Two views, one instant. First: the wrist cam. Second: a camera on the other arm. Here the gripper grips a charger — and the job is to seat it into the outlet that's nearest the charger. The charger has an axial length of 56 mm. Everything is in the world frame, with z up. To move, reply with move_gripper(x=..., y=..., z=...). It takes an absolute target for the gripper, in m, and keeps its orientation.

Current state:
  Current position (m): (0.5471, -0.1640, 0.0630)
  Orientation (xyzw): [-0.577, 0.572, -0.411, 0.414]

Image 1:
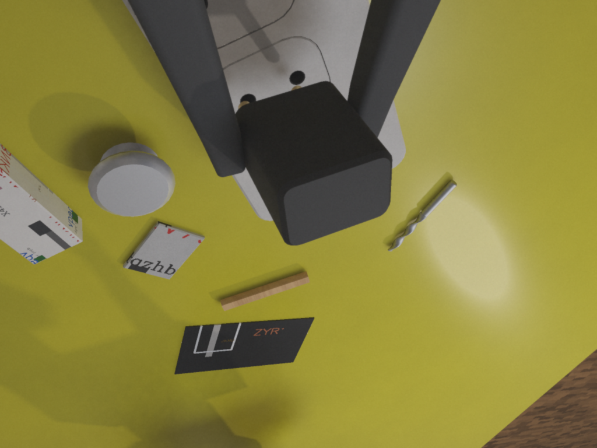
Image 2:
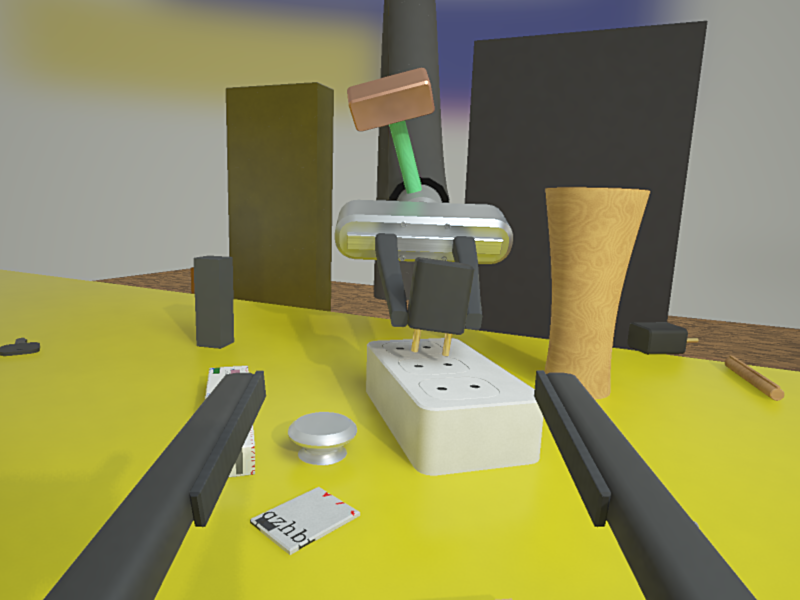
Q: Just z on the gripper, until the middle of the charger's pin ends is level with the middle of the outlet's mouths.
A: move_gripper(x=0.5471, y=-0.1640, z=0.0562)
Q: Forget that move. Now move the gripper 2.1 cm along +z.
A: move_gripper(x=0.5471, y=-0.1640, z=0.0840)
